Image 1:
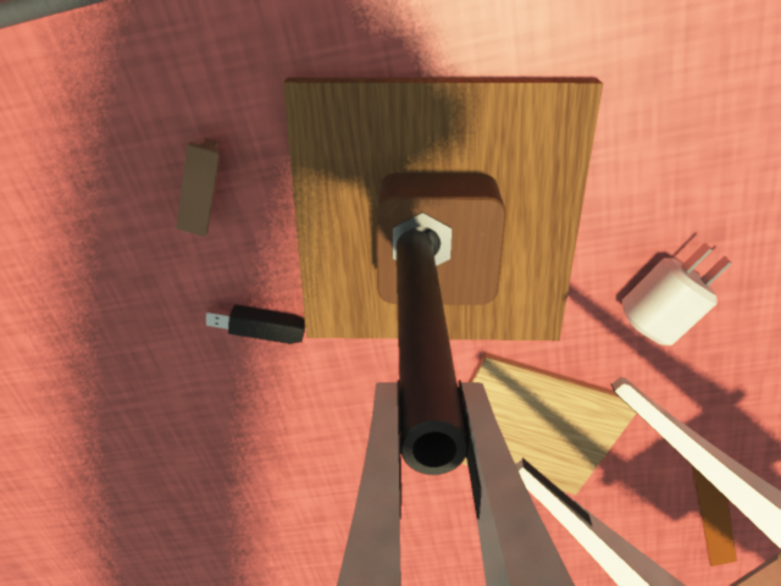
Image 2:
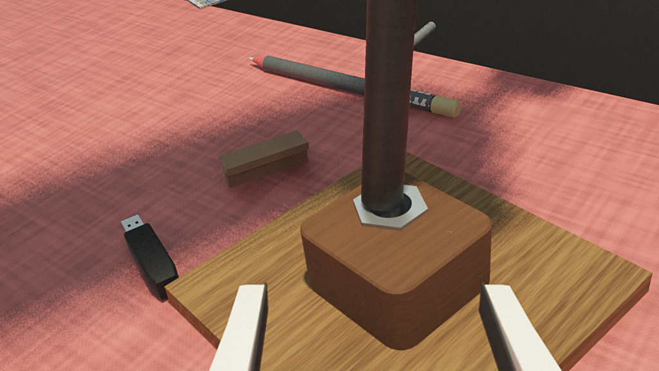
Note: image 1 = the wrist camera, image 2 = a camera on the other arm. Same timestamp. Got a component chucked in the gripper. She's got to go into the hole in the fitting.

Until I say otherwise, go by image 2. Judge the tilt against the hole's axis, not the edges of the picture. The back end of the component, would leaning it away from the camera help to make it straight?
No
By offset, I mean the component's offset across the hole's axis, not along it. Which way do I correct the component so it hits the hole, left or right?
right
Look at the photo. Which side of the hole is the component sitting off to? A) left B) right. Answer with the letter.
A
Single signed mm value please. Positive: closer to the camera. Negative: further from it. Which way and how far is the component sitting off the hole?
-1.8
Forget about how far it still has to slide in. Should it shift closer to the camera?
Yes
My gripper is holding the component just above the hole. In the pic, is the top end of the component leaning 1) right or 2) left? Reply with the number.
1
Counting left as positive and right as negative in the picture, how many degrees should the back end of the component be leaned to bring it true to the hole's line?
6°
